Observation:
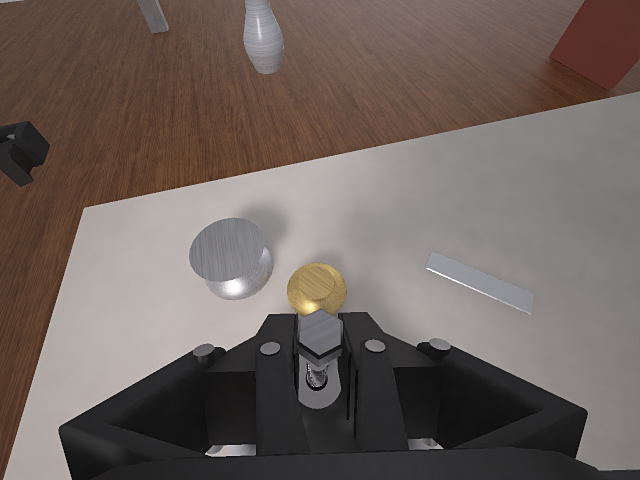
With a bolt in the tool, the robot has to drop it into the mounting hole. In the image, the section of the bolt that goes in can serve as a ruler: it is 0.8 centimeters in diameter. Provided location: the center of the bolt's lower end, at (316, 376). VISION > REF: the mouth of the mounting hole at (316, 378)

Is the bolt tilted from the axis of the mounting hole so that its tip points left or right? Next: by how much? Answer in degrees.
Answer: left, 3°
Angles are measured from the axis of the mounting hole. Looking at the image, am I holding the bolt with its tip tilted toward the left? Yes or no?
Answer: Yes
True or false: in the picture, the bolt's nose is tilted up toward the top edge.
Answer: False
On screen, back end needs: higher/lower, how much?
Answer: Lower, 8°
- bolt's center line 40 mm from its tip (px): (319, 342)
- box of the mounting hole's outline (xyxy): [305, 366, 327, 390]
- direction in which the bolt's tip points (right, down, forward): [-0.01, 0.65, 0.76]
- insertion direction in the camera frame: [0.04, 0.54, 0.84]
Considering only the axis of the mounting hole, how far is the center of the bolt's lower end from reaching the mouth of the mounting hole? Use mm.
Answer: Unclear from nearly end-on: about 0 to 8 mm. A side view would settle it.
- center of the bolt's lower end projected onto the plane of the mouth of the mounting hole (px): (316, 377)
